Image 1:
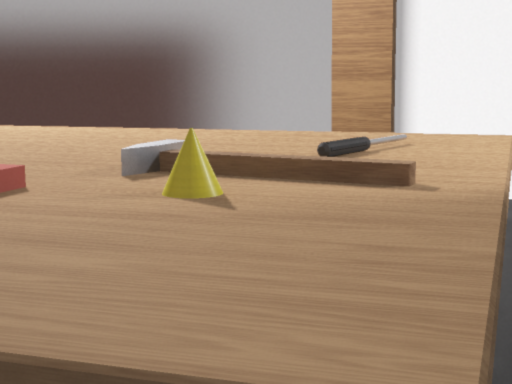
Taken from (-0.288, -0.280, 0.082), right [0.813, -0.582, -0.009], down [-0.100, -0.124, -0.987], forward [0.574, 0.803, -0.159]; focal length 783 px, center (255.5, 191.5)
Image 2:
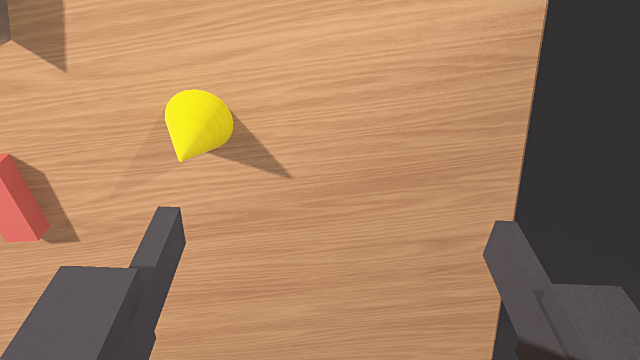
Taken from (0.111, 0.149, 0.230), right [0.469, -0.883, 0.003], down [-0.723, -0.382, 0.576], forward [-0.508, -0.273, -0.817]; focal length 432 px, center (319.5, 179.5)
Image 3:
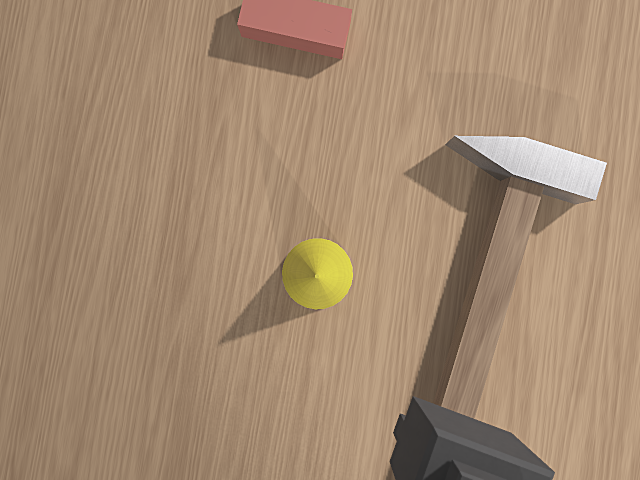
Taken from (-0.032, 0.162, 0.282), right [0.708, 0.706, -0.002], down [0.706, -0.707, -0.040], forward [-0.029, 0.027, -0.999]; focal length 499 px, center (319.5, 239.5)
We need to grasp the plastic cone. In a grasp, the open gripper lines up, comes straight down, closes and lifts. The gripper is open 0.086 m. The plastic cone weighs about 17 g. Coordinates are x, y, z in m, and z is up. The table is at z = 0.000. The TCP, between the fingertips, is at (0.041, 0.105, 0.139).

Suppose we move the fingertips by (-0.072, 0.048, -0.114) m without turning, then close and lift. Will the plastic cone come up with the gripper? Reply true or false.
true

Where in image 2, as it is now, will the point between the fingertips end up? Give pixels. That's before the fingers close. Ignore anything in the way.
(189, 148)

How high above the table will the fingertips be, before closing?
0.025 m

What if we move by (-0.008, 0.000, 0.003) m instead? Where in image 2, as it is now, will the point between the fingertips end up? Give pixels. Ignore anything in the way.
(324, 256)

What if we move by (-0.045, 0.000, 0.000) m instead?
(271, 320)

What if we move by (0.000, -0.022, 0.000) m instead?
(403, 257)

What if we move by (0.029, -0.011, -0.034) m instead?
(408, 111)
